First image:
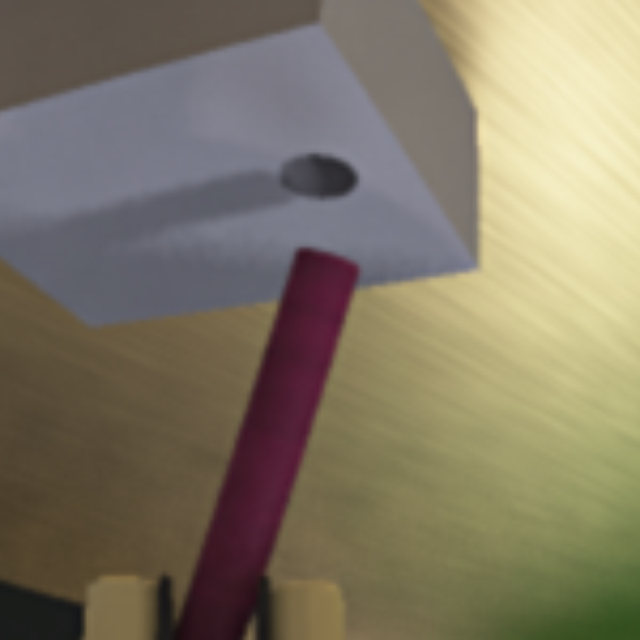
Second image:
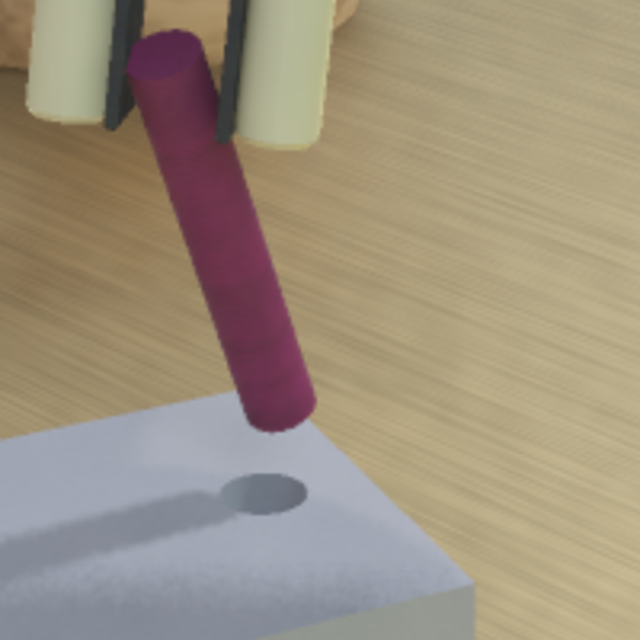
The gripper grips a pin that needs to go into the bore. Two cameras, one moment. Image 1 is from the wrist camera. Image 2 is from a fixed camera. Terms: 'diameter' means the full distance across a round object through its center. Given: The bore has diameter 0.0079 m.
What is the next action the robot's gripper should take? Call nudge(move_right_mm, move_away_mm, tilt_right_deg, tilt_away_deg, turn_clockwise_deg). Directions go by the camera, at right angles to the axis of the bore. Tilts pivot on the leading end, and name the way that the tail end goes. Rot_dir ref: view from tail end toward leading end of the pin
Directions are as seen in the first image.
nudge(-1.7, -0.4, 12, -18, 0)

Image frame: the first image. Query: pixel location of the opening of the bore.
[318, 177]

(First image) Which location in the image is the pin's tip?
[328, 259]

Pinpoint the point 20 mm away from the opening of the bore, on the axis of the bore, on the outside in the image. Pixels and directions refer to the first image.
[300, 361]

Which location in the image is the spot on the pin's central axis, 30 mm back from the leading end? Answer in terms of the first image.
[232, 563]

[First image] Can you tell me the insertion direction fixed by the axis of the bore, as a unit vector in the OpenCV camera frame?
[0.11, -0.84, 0.53]

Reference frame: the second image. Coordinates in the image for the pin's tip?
[280, 406]

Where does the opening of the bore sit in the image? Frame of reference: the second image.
[263, 493]

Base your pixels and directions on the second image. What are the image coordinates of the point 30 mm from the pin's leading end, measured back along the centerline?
[194, 149]

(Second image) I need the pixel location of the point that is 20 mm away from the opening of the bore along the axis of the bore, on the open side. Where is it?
[260, 290]

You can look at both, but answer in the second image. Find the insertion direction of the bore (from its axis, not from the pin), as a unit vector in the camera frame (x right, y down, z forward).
[-0.03, 0.93, 0.38]

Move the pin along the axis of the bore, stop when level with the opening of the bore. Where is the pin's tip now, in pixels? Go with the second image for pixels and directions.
[282, 496]

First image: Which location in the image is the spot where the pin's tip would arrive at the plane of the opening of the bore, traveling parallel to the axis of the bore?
[334, 181]

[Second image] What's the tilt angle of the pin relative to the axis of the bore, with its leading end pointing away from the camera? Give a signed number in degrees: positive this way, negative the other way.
17

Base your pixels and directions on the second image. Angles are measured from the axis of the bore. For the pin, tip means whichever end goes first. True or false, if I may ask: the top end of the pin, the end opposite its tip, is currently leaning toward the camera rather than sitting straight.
True
